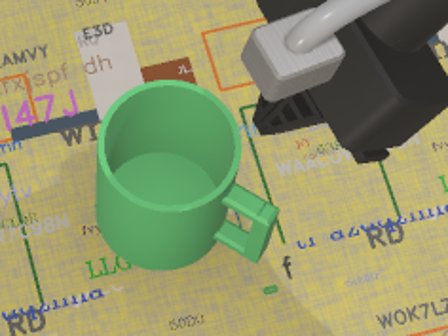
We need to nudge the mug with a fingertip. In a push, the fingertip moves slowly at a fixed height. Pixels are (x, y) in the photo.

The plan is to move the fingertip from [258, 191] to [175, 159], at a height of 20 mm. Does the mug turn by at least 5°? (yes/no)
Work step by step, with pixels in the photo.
In the photo, it goes mostly left.
The center of mass is at [173, 188]. Projected to the push's height, it's at [171, 202].
The push's line passes above the center of mass.
Pushing left, above the center of mass, turns it counterclockwise.
Answer: yes
